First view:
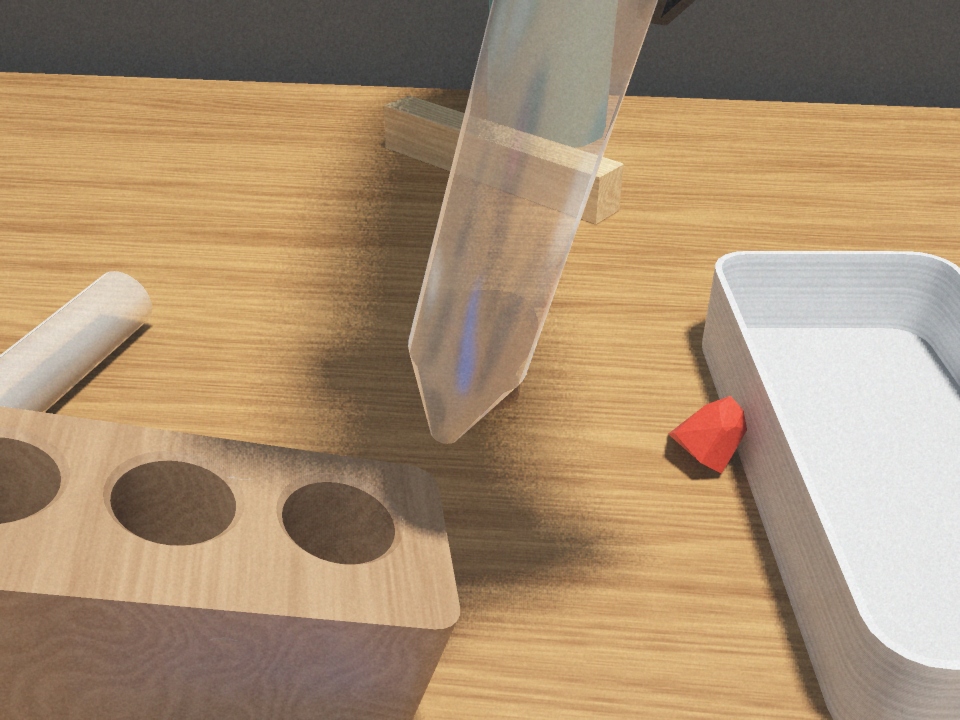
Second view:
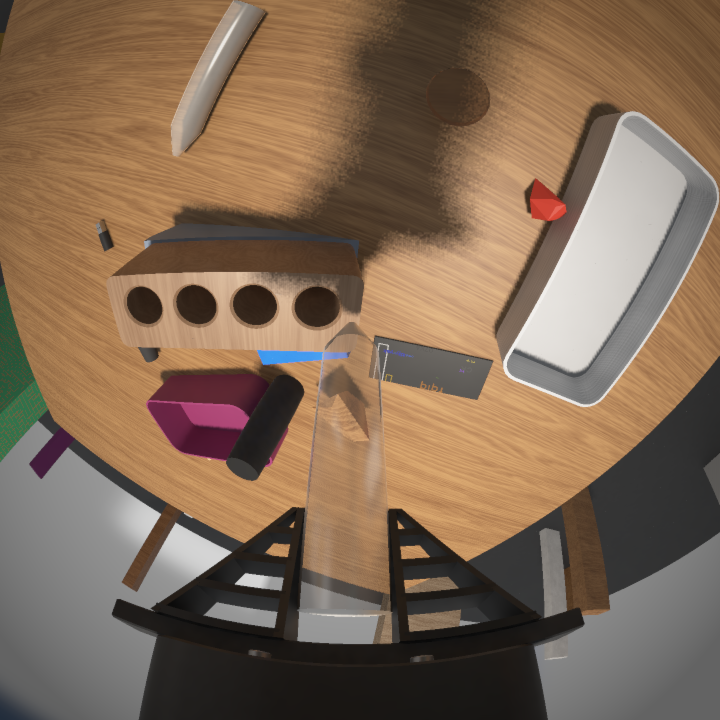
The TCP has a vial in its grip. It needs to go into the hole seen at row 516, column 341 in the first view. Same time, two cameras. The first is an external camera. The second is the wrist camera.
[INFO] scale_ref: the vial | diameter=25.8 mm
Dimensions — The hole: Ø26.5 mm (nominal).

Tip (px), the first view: x=444, y=433
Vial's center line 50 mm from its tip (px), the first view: x=500, y=247
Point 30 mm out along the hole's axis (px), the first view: x=374, y=415
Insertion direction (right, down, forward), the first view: [-0.31, 0.80, 0.51]
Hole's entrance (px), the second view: x=317, y=308
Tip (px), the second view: x=351, y=326
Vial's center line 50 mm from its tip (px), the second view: x=349, y=400
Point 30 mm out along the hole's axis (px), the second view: x=316, y=337
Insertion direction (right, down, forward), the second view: [-0.10, -0.60, 0.79]
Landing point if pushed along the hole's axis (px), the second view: x=348, y=304
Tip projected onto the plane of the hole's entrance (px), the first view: x=413, y=514

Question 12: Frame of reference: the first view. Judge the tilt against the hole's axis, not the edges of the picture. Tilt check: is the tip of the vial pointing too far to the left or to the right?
right

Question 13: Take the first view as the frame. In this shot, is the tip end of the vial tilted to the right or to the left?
It's tilted to the right.

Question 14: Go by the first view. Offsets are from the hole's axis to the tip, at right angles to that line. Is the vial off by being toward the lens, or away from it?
Away from the lens, 9 mm.

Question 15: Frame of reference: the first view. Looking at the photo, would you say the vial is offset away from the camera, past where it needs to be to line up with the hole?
Yes

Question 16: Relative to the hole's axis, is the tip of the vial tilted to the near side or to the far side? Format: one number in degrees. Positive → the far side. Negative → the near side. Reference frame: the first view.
+6
